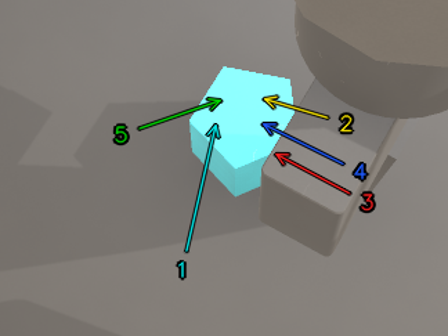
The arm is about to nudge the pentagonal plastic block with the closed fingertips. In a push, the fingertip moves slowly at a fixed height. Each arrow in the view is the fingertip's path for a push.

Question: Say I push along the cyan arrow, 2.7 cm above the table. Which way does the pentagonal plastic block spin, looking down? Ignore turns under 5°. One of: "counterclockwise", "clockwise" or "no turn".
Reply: clockwise
